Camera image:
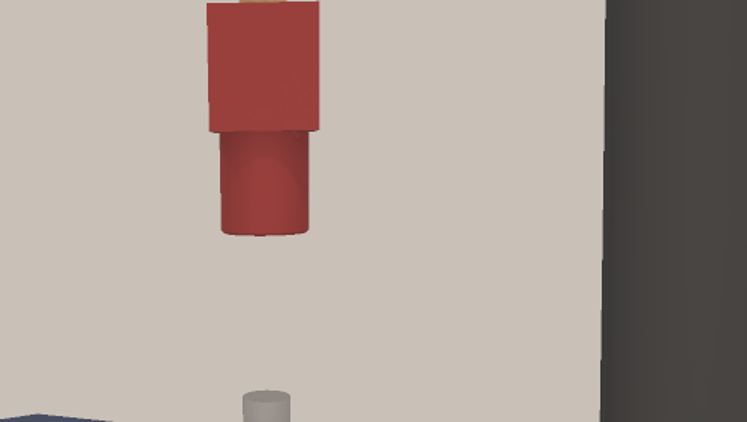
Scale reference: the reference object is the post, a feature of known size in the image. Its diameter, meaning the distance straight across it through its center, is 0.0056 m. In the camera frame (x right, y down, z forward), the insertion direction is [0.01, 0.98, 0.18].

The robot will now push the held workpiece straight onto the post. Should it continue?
Yes. It's lined up and straight, so push it straight on.
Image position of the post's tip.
(266, 396)
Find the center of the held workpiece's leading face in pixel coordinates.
(265, 232)
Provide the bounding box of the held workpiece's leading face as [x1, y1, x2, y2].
[221, 228, 309, 236]
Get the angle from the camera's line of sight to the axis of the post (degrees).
75 degrees
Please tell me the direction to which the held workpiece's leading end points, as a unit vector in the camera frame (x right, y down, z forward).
[0.02, 0.98, 0.18]
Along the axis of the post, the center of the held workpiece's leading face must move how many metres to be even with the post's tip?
0.0191 m
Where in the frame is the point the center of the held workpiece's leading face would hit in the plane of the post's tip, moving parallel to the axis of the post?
(266, 396)
